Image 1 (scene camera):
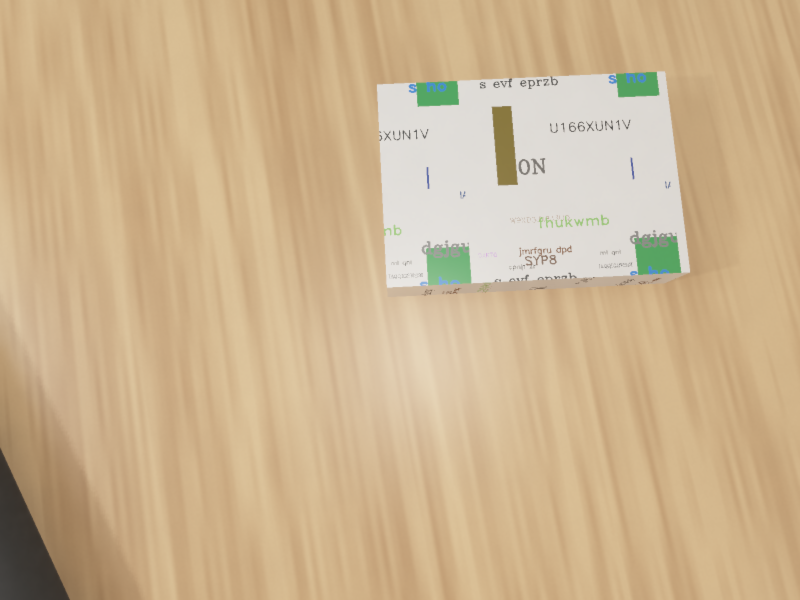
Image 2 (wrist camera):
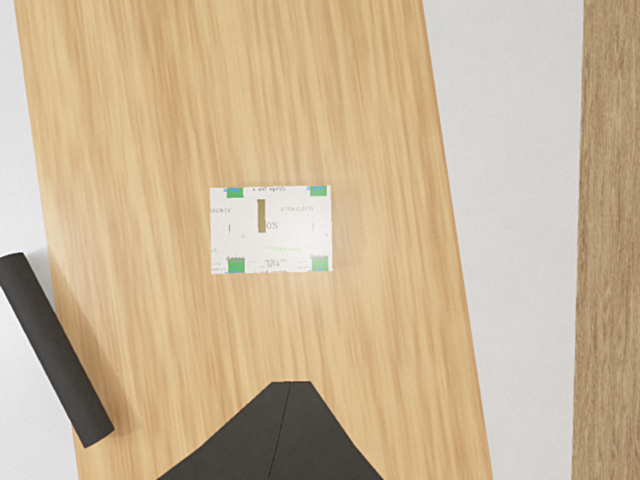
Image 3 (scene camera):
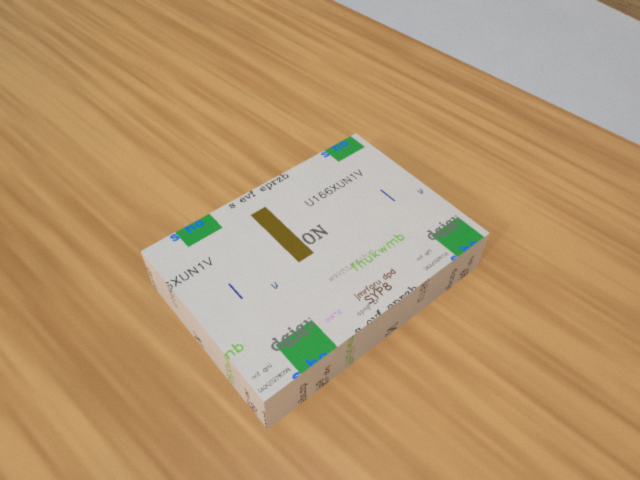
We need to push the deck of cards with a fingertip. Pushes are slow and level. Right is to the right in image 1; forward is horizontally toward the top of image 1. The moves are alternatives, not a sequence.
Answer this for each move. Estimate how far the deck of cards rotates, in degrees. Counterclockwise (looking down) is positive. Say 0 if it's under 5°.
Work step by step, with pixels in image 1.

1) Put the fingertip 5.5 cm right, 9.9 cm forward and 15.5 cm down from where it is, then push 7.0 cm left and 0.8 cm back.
Center of mass: (524, 186)
Path: (782, 78) to (560, 101)
Looking along the push, its line passes 2.6 cm right of the center of mass.
Pushing on the right turns it counterclockwise.
Answer: 19

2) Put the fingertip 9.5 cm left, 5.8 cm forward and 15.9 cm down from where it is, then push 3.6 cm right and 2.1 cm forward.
Center of mass: (524, 186)
Path: (300, 208) to (418, 144)
Looking along the push, its line passes 2.9 cm left of the center of mass.
Pushing on the left turns it clockwise.
Answer: -12

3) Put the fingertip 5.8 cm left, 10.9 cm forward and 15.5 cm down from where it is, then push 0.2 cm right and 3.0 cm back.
Center of mass: (524, 186)
Path: (419, 46) to (425, 138)
Looking along the push, its line passes 2.9 cm right of the center of mass.
Pushing on the right turns it counterclockwise.
Answer: 17

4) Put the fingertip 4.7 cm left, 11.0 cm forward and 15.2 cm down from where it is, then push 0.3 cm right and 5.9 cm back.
Center of mass: (524, 186)
Path: (457, 38) to (471, 224)
Looking along the push, its line passes 1.7 cm right of the center of mass.
Pushing on the right turns it counterclockwise.
Answer: 35

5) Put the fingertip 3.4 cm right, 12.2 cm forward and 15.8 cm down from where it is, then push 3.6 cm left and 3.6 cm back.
Center of mass: (524, 186)
Path: (705, 15) to (598, 121)
Looking along the push, its line passes 0.2 cm left of the center of mass.
The fingertip meets that side 48° from head-on, so it slides along it, and the force ends up left of the center of mass.
That turns it clockwise.
Answer: -13

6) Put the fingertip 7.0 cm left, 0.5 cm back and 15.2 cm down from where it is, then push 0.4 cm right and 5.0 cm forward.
Center of mass: (524, 186)
Path: (381, 418) to (395, 244)
Looking along the push, its line passes 3.8 cm left of the center of mass.
Pushing on the left turns it clockwise.
Answer: -17
